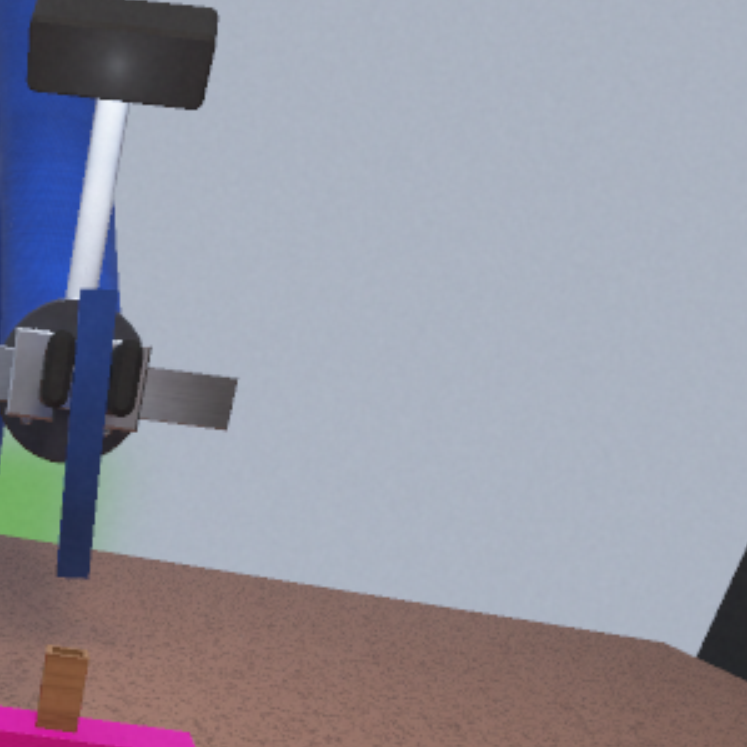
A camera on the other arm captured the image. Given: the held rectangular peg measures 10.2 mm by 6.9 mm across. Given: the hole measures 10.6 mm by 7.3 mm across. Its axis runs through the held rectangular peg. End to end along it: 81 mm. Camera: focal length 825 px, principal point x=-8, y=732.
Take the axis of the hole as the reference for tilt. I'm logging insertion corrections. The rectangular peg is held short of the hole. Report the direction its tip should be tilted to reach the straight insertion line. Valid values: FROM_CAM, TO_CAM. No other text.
TO_CAM
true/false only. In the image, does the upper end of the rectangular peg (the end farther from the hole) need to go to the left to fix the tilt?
false
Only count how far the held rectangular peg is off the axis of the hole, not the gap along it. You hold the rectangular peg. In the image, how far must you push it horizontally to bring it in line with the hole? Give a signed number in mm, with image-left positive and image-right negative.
-2.5 mm
